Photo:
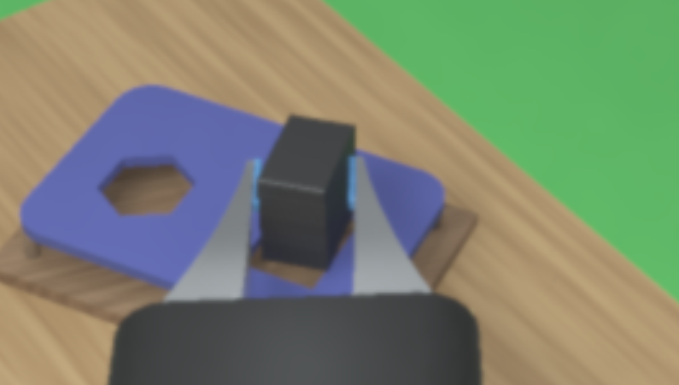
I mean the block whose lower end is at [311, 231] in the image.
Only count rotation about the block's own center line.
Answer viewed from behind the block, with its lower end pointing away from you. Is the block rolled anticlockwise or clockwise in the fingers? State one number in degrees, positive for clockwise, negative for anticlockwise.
+17
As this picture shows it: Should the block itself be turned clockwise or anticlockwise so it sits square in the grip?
Anticlockwise
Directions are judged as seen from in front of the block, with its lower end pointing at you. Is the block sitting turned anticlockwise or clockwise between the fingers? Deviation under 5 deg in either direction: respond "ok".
Anticlockwise
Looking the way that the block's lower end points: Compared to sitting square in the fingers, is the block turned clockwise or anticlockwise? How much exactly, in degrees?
Clockwise, 17 deg
